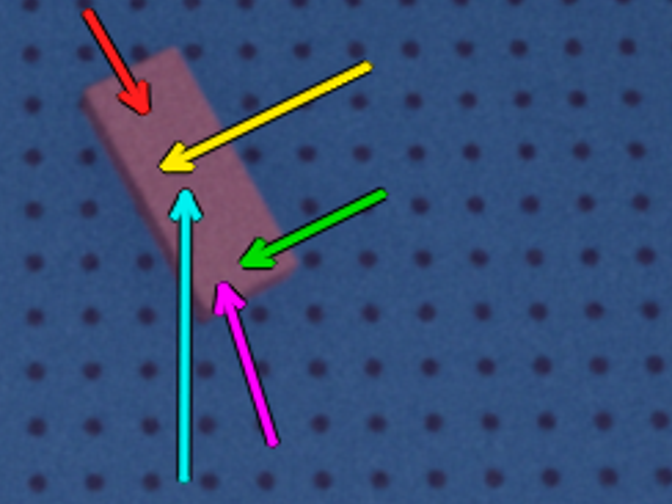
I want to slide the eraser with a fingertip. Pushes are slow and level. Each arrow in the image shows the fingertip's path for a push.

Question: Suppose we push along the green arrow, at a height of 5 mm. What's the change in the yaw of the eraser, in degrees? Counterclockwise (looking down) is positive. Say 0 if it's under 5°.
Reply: -17

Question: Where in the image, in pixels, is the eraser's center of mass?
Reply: [187, 185]

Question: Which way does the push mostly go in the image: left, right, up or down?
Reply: left

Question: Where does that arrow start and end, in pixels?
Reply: From [382, 193] to [245, 262]
